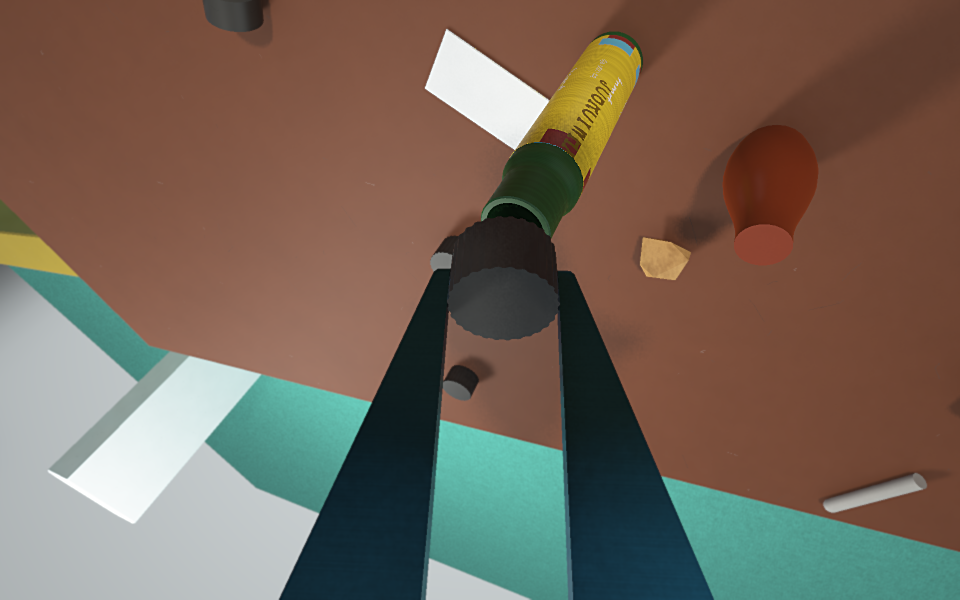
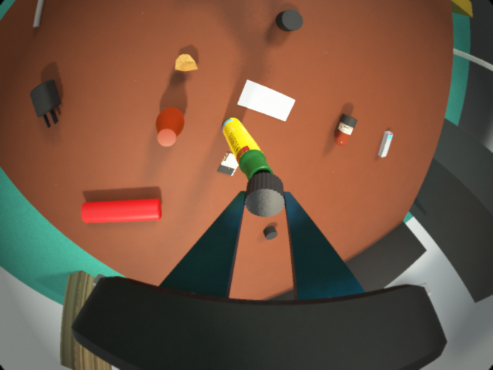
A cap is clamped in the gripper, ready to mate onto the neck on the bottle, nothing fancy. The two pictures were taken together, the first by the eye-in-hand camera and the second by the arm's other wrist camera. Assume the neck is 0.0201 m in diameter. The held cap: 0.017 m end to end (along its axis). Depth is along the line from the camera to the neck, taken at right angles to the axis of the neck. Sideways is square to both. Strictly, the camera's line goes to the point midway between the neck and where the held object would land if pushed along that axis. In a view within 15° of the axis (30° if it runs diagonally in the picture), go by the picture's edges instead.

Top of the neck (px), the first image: (514, 228)
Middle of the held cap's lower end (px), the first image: (504, 256)
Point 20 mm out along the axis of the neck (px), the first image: (485, 277)
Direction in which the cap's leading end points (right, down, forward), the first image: [0.05, -0.75, 0.66]
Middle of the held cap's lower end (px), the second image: (265, 187)
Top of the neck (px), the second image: (261, 178)
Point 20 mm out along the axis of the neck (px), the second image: (271, 195)
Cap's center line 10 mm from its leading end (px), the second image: (264, 196)
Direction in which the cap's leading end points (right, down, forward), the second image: [0.08, -0.64, 0.77]
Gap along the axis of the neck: 11 mm
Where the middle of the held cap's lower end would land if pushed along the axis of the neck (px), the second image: (259, 178)
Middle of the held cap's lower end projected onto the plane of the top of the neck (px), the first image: (519, 230)
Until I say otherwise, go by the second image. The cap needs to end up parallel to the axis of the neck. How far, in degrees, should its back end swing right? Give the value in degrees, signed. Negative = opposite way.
19
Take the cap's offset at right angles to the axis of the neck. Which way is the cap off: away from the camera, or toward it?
toward
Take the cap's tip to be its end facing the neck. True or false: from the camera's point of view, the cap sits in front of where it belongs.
True
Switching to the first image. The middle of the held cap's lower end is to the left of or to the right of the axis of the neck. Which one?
Right
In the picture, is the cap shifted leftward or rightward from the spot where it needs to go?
It's shifted rightward.
